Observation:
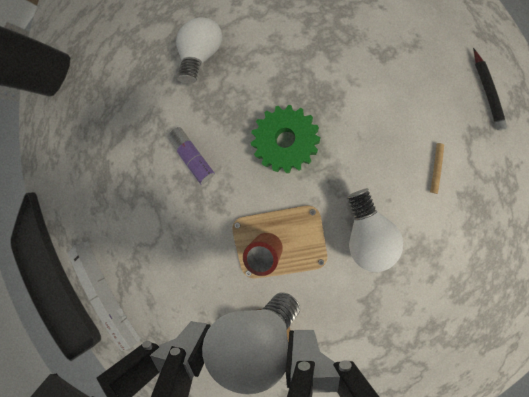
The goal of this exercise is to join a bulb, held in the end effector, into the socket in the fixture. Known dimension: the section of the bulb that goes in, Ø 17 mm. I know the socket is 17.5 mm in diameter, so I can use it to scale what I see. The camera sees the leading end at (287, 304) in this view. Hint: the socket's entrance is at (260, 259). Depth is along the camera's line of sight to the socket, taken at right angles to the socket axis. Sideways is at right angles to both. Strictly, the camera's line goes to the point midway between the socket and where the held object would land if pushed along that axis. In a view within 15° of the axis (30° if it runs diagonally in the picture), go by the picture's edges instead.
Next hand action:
Swing the bulb's rear end 18 deg right and 19 deg towards the camera, pivoting on its leading end. Shift the bulb 24.3 mm left and 8.9 mm towards the camera. Then slide it straight in.
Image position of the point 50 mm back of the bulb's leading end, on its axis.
(231, 368)
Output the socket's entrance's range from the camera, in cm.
15.5 cm
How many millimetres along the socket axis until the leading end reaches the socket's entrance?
27.6 mm
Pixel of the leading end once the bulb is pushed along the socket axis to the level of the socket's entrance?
(290, 284)
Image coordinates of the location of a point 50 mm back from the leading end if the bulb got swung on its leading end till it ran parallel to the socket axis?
(276, 365)
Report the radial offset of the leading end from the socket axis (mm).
25.9 mm
